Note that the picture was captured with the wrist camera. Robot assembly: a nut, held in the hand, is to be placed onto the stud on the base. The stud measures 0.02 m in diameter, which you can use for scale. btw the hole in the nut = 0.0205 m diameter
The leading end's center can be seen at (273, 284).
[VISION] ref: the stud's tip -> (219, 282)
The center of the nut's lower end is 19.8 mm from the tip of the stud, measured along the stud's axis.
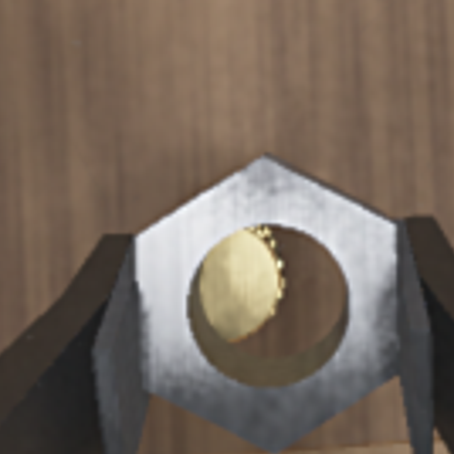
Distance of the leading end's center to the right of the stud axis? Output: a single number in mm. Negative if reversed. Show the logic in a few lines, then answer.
Leading end at (273, 284), stud at (219, 282)
Gap along the axis ≈ 19.8 mm
Pushed straight on, it lands at (272, 270)
Its miss has a component of 53.4 px right
Scale that way ≈ 6.42 px/mm
Offset = 53.4 / 6.42 = 8.3 mm
Final answer: +8.3
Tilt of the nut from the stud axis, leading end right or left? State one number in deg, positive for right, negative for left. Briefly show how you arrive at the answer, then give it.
Leading end at (273, 284)
10 mm back along its center line: (271, 296)
If it were straight, that would be at (274, 292)
The difference has a component of 3.3 px left
At about 7.68 px/mm, that's 3.3 / 7.68 = 0.4 mm
Its rear end leans asin(0.4 / 10) = 2° that way, so its leading end points right
Final answer: +2
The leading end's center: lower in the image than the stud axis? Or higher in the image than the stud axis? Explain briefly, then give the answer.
Leading end at (273, 284), stud at (219, 282)
Gap along the axis ≈ 19.8 mm
Pushed straight on, it lands at (272, 270)
Its miss has a component of 11.8 px toward the top of the picture
Scale that way ≈ 6.44 px/mm
Offset = 11.8 / 6.44 = 1.8 mm
Final answer: higher
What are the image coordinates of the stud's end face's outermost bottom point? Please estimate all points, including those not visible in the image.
(219, 341)
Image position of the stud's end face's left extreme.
(160, 283)
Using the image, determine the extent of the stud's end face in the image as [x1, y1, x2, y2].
[161, 224, 277, 340]
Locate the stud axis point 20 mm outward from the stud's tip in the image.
(213, 298)
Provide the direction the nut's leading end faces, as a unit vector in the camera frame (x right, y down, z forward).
[-0.05, 0.02, 1.00]
